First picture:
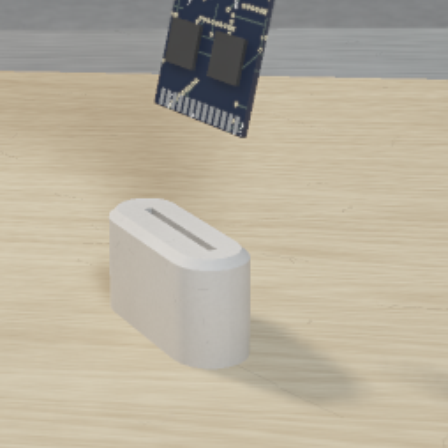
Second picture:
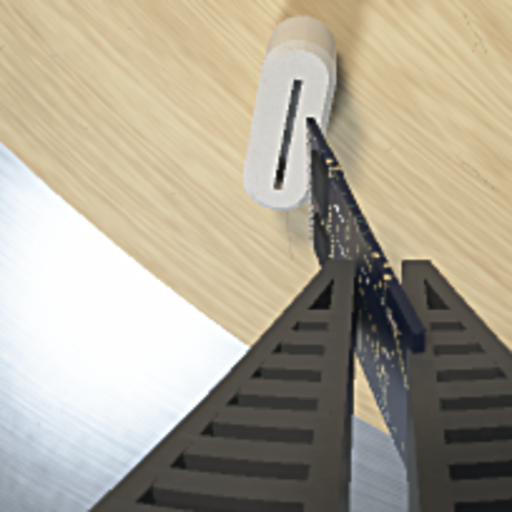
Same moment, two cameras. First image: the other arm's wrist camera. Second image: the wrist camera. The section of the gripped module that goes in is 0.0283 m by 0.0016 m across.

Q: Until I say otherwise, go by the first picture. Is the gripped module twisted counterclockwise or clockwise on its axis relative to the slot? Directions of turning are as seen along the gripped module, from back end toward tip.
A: counterclockwise
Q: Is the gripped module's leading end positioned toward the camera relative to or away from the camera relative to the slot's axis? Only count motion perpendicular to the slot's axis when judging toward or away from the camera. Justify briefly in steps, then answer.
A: The first picture: tip at [198, 120], slot at [178, 228]
The second picture: tip at [311, 179], slot at [287, 136]
Let g be the gap along the axis, d the offset away from the first picture's camera, and s the offset to the right in the first picture
s ≈ 4.2 mm
In the first picture it looks 22.7 mm out along the axis: 0.94 g + 0.34 d = 22.7
In the second picture it looks 8.1 mm out along the axis: 0.41 g - 0.78 d + 0.48 s = 8.1
Solving: g = 22.7 mm, d = 4.1 mm
So: away
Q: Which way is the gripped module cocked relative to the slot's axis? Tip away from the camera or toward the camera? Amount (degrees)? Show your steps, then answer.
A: If it were straight, the gripped module would be seen about 74° from end-on
It's seen about 80° from end-on
Its back end leans 80 - 74 = 6° away from the camera, so its tip points toward the camera
So: toward, 6°
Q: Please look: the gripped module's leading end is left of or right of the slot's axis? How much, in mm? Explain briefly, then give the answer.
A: Tip at [198, 120], slot at [178, 228]
Gap along the axis ≈ 22.6 mm
Pushed straight in, it lands at [198, 221]
Its miss has a component of 19.7 px right
Scale that way ≈ 4.69 px/mm
Offset = 19.7 / 4.69 = 4.2 mm
So: right, 4.2 mm
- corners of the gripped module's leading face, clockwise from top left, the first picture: [153, 103], [159, 103], [246, 138], [240, 138]
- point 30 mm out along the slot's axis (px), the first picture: [178, 91]
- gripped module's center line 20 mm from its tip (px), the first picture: [217, 28]
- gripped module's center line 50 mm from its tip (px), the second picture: [383, 341]
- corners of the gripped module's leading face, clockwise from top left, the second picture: [305, 117], [313, 116], [317, 235], [309, 236]
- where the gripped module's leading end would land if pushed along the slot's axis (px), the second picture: [313, 134]
